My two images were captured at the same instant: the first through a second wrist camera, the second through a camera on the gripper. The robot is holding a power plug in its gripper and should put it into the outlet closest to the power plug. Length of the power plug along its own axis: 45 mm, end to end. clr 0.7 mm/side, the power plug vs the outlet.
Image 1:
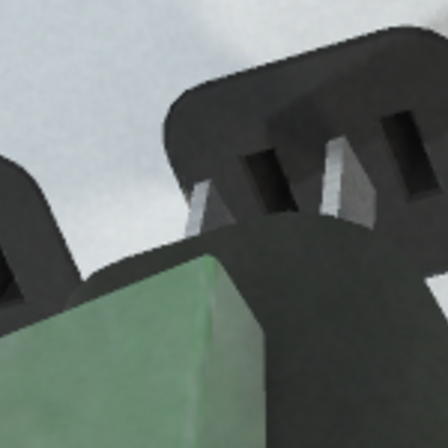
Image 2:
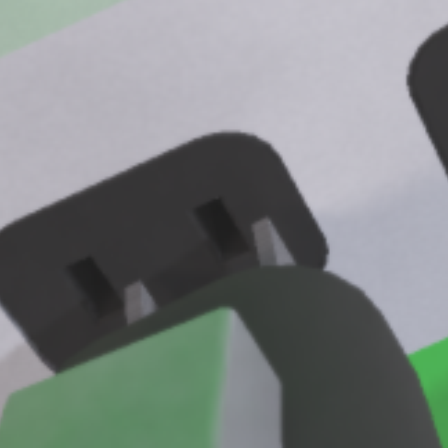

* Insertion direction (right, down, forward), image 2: [-0.20, -0.51, 0.84]
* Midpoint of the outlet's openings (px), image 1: (340, 173)
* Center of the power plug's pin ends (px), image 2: (211, 275)
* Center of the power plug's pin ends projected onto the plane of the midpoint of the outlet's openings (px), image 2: (206, 254)
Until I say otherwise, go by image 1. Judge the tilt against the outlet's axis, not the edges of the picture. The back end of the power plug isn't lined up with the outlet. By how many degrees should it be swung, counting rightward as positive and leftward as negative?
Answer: -7°
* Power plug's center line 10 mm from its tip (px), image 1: (274, 267)
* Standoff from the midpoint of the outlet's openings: 2.7 mm
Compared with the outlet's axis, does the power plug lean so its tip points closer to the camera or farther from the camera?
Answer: Closer
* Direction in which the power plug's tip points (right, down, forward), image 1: [0.11, -0.45, 0.89]
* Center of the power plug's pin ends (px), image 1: (284, 185)
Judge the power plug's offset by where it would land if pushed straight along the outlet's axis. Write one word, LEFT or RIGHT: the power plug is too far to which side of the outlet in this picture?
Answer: LEFT
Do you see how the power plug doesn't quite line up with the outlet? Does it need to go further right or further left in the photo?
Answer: It needs to go further right.
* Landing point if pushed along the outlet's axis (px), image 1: (290, 170)
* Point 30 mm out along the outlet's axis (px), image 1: (280, 384)
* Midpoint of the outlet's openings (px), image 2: (158, 262)
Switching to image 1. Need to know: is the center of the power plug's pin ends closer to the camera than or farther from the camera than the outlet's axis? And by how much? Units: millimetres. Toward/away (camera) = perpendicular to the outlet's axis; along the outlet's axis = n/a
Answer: 1.3 mm farther
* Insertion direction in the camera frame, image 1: [0.20, -0.27, 0.94]
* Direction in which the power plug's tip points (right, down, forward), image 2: [-0.11, -0.34, 0.93]
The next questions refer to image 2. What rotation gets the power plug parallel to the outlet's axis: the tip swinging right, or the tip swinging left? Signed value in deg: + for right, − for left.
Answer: -3
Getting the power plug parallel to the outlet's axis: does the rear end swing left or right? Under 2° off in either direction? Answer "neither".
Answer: Right
